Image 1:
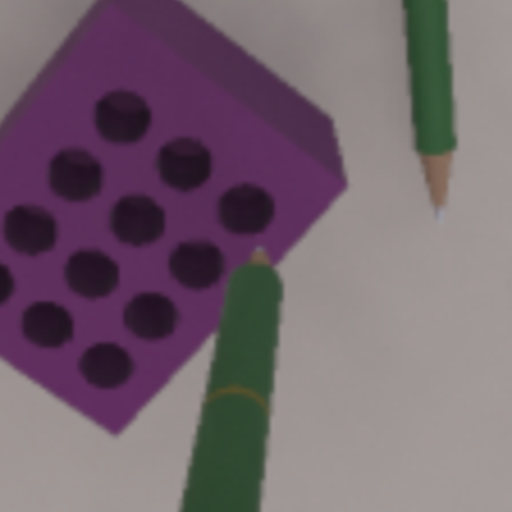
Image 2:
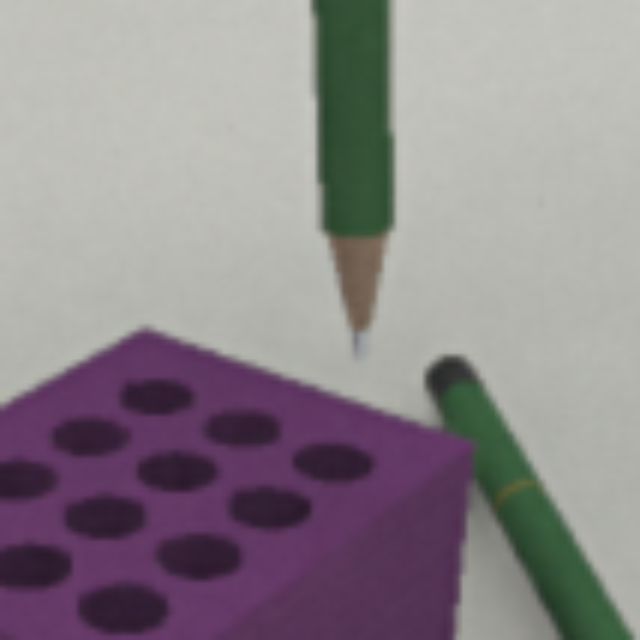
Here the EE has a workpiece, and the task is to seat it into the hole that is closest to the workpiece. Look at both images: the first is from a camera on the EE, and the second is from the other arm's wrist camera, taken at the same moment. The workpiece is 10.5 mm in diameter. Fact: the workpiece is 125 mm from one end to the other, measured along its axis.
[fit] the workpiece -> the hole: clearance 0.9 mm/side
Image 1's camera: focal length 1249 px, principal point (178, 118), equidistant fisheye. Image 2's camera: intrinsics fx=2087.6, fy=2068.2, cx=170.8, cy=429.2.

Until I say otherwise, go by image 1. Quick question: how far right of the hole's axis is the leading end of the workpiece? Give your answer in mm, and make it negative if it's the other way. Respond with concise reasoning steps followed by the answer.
Leading end at (261, 248), hole at (245, 210)
Gap along the axis ≈ 17.5 mm
Pushed straight in, it lands at (259, 214)
Its miss has a component of 13.9 px right
Scale that way ≈ 4.66 px/mm
Offset = 13.9 / 4.66 = 3.0 mm
Answer: +3.0
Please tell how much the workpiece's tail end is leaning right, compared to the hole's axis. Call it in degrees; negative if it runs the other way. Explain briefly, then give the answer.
Leading end at (261, 248)
50 mm back along its center line: (244, 356)
If it were straight, that would be at (267, 375)
The difference has a component of 21.9 px left
At about 6.06 px/mm, that's 21.9 / 6.06 = 3.6 mm
Its tail end leans asin(3.6 / 50) = 4° that way, so its leading end points right
Answer: -4
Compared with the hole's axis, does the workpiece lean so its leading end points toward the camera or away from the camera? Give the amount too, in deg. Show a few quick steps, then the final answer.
Leading end at (261, 248)
50 mm back along its center line: (244, 356)
If it were straight, that would be at (267, 375)
The difference has a component of 18.9 px toward the camera
At about 5.2 px/mm, that's 18.9 / 5.2 = 3.6 mm
Its tail end leans asin(3.6 / 50) = 4° that way, so its leading end points away from the camera
Answer: away, 4°
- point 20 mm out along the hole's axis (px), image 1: (246, 250)
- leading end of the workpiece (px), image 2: (361, 359)
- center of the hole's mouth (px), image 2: (333, 460)
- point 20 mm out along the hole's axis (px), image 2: (340, 341)
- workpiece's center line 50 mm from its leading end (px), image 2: (351, 21)
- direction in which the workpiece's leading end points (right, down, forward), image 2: [0.06, 0.90, 0.42]
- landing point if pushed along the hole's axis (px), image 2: (354, 463)
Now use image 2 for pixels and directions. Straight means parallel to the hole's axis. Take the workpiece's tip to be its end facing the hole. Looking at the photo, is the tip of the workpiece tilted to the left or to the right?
To the right.
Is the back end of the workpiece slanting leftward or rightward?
It slants leftward.
